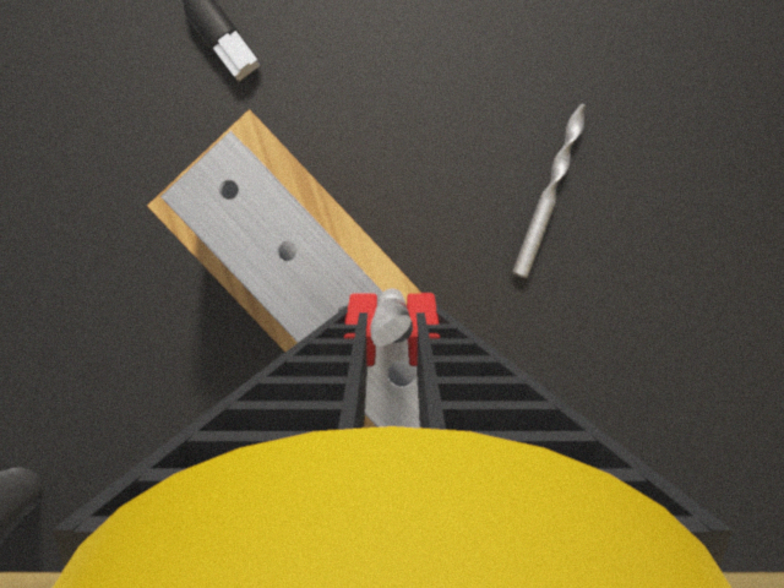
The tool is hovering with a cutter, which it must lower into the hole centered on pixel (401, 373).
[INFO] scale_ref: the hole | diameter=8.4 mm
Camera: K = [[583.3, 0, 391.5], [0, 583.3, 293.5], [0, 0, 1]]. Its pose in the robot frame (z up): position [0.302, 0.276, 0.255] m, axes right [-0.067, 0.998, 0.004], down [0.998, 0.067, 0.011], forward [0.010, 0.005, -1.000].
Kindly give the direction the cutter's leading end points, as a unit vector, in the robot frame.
[-0.04, 0.00, -1.00]

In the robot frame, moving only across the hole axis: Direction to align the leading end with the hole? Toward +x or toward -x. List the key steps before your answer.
Move to the right ≈ 2.9 mm, along [-0.07, 1.00, 0.00]
Move toward the bottom of the picture ≈ 21.7 mm, along [1.00, 0.07, 0.00]
x: 2.9 × -0.07 + 21.7 × 1.0 = 21.5 mm
Answer: +x

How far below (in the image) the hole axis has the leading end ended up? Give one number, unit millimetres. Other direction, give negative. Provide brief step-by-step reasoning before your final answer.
Leading end at [392, 300], hole at [401, 373]
Gap along the axis ≈ 2.8 mm
Pushed straight in, it lands at [391, 300]
Its miss has a component of 73.7 px toward the top of the picture
Scale that way ≈ 3.4 px/mm
Offset = 73.7 / 3.4 = 21.7 mm
Answer: -21.7

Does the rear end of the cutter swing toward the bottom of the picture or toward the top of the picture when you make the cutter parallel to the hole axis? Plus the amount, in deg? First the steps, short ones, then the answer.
Leading end at [392, 300]
50 mm back along its center line: [392, 315]
If it were straight, that would be at [393, 305]
The difference has a component of 9.5 px toward the bottom of the picture
At about 4.92 px/mm, that's 9.5 / 4.92 = 1.9 mm
Its rear end leans asin(1.9 / 50) = 2° that way, so its leading end points toward the top of the picture
Answer: Up, 2°

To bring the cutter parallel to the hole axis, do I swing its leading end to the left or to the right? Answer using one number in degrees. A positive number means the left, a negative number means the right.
0

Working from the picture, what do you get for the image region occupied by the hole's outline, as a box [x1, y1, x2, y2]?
[387, 359, 416, 388]

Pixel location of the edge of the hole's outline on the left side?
[387, 373]

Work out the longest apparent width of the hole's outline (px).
28 px

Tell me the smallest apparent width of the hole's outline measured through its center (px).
28 px

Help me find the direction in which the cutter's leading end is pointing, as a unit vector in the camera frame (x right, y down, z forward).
[0.00, -0.05, 1.00]

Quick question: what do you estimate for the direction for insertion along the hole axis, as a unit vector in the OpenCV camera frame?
[0.00, -0.01, 1.00]

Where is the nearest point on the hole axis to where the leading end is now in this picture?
[402, 375]
